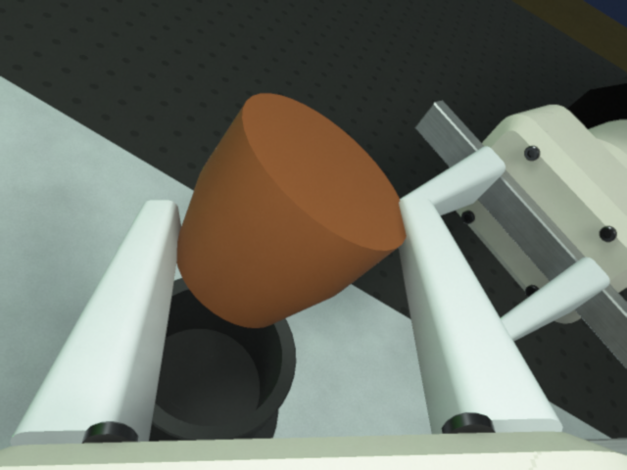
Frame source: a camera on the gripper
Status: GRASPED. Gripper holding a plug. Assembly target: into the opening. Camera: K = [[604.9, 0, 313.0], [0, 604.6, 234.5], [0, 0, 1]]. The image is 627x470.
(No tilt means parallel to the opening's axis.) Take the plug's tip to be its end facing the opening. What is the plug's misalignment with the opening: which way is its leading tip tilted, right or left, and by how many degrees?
Left, 19 degrees
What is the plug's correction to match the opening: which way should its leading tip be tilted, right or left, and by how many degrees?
Right, 19 degrees
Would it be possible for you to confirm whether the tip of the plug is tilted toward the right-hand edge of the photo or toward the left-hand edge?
It is tilted toward the left-hand edge.
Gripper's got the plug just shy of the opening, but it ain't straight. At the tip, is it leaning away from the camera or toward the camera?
Toward
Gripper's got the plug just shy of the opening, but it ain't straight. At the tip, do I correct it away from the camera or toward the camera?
Away
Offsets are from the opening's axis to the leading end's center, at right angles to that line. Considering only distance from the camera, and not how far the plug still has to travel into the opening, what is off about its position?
It is too far from the camera
